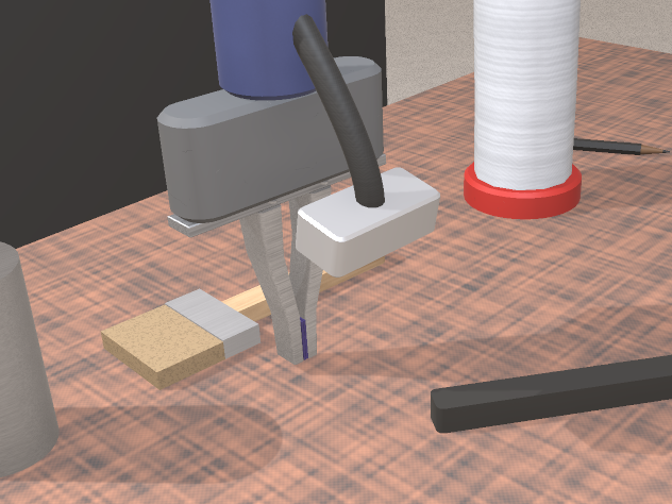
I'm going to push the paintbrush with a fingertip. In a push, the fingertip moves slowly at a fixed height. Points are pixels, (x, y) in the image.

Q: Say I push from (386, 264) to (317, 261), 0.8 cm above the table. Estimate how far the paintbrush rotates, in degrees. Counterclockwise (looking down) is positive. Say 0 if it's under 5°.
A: 15
